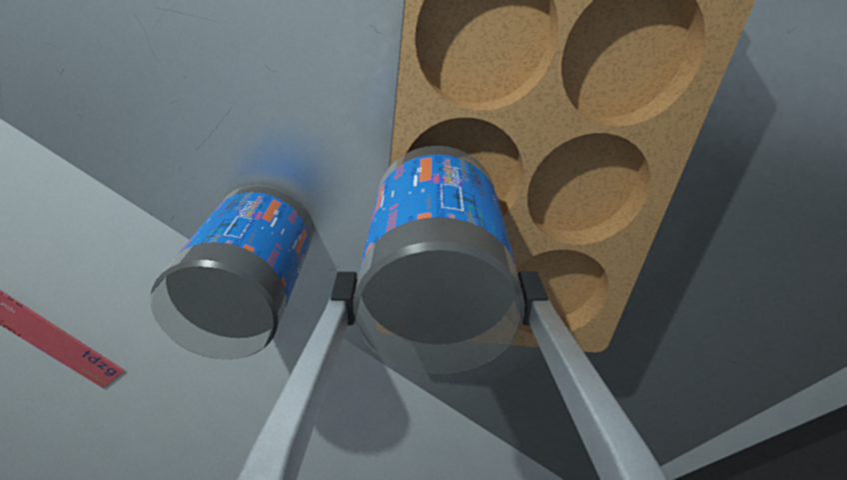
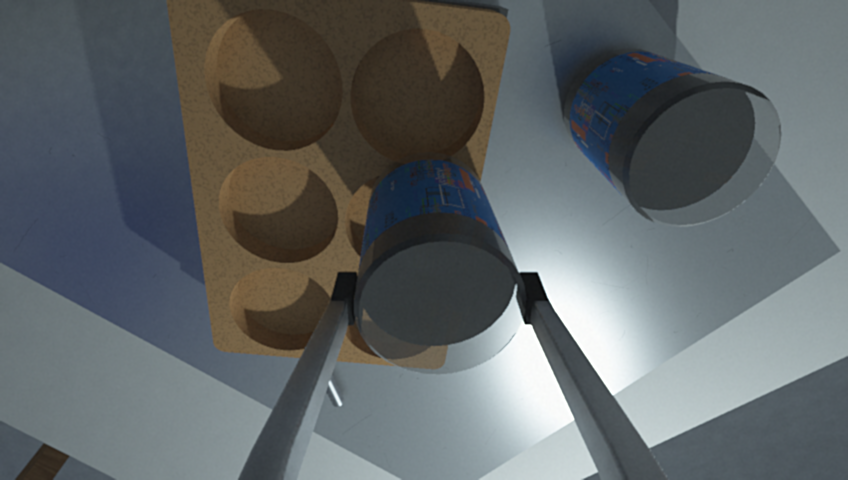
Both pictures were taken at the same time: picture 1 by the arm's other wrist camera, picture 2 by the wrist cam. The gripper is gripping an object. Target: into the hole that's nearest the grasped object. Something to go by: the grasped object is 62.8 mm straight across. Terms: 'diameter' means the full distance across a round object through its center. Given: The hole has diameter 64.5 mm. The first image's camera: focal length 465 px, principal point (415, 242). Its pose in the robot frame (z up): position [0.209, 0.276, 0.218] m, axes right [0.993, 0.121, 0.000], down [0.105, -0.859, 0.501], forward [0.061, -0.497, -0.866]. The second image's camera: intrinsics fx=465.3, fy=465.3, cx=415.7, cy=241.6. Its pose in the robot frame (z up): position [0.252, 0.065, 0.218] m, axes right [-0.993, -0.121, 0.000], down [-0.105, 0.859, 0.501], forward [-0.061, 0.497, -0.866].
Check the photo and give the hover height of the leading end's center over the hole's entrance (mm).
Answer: 1.5
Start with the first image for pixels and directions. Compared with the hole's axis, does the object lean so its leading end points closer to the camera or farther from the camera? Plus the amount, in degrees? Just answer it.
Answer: 1.6° closer
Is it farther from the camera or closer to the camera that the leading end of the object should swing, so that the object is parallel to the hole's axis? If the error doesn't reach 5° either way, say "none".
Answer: none
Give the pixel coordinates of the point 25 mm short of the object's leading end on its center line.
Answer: (436, 224)
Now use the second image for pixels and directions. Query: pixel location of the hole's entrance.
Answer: (403, 226)
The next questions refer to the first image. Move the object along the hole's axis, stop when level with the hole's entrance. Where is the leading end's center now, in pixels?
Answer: (436, 199)
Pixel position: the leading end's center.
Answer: (436, 200)
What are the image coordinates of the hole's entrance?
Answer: (461, 178)
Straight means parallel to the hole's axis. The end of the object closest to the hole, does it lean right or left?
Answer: It leans right.
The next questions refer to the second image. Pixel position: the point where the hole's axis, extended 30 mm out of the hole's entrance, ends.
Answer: (401, 254)
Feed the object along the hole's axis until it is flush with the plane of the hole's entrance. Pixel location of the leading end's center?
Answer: (427, 206)
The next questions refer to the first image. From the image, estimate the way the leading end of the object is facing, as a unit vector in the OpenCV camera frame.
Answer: [0.03, -0.53, 0.85]
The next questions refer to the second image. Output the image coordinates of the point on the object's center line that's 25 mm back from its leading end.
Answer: (430, 228)
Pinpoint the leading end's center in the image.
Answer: (427, 207)
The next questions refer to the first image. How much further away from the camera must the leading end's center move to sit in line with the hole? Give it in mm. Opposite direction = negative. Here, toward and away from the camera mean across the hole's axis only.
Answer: -9.5
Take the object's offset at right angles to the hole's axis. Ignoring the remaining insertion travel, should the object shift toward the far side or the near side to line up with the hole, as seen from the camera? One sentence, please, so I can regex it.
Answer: It should shift toward the near side.
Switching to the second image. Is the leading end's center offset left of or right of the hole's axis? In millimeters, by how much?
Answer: 13.1 mm right
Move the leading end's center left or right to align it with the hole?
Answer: Left
